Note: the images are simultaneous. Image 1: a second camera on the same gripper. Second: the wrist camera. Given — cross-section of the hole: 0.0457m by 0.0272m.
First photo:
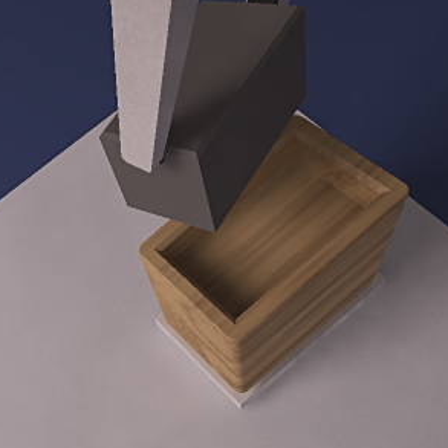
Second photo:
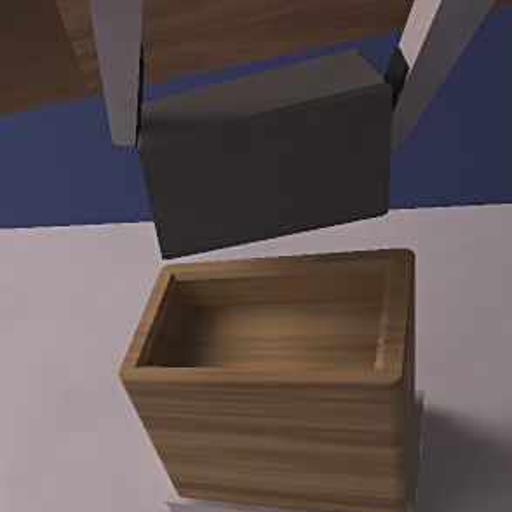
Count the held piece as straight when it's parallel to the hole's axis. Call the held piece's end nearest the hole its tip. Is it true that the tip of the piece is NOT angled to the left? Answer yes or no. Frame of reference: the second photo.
no
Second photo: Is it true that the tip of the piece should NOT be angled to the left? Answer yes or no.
yes
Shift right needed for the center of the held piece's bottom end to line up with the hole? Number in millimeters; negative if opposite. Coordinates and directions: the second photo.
-4.6
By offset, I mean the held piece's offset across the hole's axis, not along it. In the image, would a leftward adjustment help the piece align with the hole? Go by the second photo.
Yes
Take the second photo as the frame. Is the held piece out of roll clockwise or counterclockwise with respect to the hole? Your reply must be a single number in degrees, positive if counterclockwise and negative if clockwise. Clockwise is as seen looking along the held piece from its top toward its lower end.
19
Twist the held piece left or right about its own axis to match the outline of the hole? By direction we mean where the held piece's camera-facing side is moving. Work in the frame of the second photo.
left
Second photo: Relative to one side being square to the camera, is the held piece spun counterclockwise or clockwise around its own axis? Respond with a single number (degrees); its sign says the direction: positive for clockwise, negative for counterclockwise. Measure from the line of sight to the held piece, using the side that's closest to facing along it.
-4
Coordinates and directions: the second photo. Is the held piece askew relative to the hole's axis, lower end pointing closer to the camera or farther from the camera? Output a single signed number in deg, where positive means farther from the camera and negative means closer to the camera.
-8
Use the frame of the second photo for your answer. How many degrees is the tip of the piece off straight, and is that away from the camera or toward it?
8°, toward the camera
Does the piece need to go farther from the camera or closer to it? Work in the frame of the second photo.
Closer to the camera, by 15.4 mm.
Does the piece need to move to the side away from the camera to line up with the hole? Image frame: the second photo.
No
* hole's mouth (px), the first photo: [266, 220]
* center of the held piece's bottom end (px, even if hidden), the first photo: [216, 154]
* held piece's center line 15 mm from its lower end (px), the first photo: [206, 103]
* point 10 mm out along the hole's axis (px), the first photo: [266, 197]
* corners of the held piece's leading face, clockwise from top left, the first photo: [217, 88], [301, 100], [214, 231], [133, 206]
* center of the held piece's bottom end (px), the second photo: [264, 213]
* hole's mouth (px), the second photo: [261, 314]
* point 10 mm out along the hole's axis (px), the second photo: [253, 277]
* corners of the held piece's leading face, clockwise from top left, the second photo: [166, 211], [354, 170], [382, 216], [167, 260]
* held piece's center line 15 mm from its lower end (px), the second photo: [256, 140]
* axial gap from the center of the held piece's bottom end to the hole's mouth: 12.9 mm
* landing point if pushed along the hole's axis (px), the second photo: [273, 262]
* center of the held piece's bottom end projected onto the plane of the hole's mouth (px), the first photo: [219, 186]
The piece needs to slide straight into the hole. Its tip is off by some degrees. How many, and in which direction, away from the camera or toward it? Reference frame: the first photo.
8 degrees, toward the camera.
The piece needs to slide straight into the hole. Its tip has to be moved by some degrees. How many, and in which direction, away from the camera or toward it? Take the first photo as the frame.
8 degrees, away from the camera.
